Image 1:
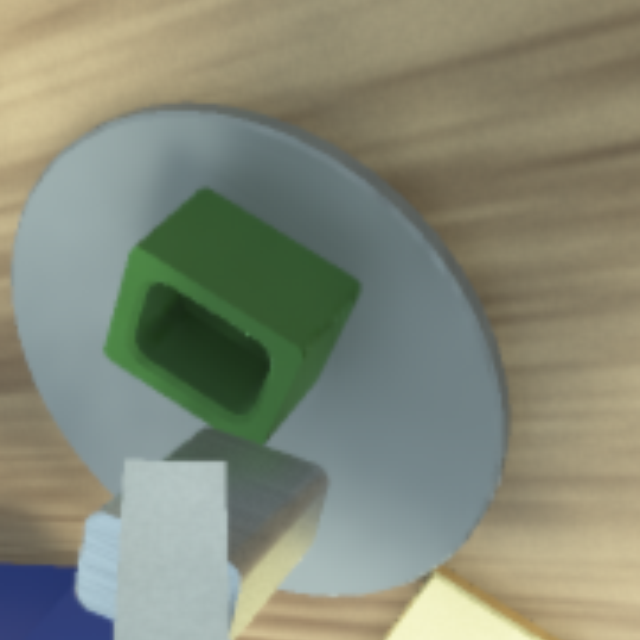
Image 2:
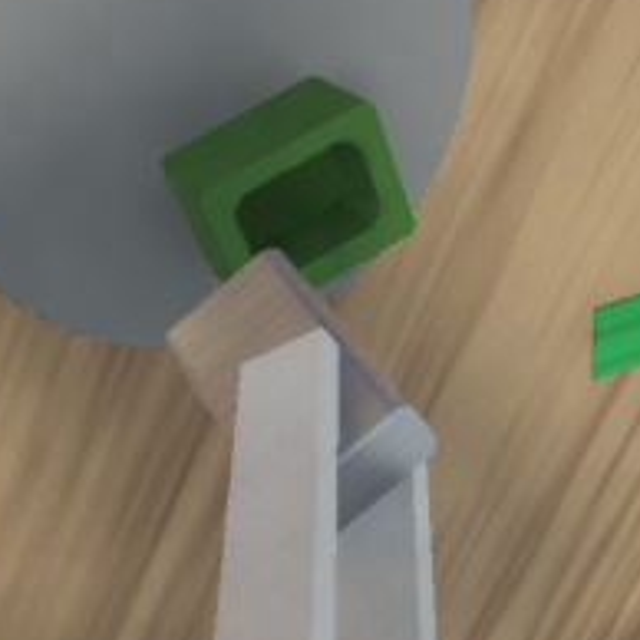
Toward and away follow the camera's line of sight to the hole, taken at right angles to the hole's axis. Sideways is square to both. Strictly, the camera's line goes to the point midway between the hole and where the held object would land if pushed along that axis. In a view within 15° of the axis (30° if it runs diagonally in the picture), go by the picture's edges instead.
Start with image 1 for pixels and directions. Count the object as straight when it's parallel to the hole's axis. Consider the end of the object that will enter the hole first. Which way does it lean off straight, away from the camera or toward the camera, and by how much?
Away from the camera, 19°
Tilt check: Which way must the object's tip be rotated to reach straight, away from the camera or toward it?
The tip must be rotated 19° toward the camera.
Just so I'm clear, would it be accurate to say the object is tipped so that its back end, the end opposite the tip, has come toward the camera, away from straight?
Yes
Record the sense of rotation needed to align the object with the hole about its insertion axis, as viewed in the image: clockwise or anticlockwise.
clockwise
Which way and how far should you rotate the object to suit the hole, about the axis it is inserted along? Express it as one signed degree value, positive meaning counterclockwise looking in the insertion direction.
-15°
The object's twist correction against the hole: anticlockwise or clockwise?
The twist correction is clockwise.
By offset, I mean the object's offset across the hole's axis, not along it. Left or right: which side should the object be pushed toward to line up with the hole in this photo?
left
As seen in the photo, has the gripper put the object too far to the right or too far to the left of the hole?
It has put it too far to the right.
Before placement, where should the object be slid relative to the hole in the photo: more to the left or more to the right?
It should be slid more to the left.
